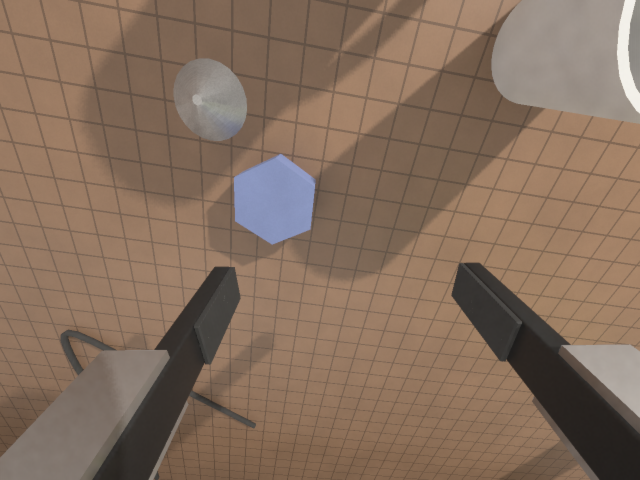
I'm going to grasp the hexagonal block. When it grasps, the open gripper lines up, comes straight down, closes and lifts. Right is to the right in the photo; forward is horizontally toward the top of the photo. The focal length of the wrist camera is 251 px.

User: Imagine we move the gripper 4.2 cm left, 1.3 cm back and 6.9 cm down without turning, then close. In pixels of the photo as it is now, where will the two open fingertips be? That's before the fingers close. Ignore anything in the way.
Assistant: (212, 242) and (347, 240)

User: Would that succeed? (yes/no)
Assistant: no

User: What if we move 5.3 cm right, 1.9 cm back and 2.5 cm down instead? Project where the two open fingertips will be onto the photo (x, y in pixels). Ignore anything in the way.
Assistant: (346, 284) and (517, 282)

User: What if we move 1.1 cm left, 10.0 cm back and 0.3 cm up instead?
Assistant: (240, 419) and (400, 418)

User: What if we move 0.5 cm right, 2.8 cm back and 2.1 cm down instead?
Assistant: (264, 301) and (434, 298)

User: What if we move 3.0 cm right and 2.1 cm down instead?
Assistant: (305, 259) and (491, 256)

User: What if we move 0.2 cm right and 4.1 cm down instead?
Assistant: (261, 243) and (424, 240)

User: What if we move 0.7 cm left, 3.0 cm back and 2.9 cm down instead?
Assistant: (246, 295) and (408, 293)

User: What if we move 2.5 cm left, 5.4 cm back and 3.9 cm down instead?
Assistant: (229, 314) and (373, 312)

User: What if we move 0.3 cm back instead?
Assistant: (238, 287) and (453, 284)
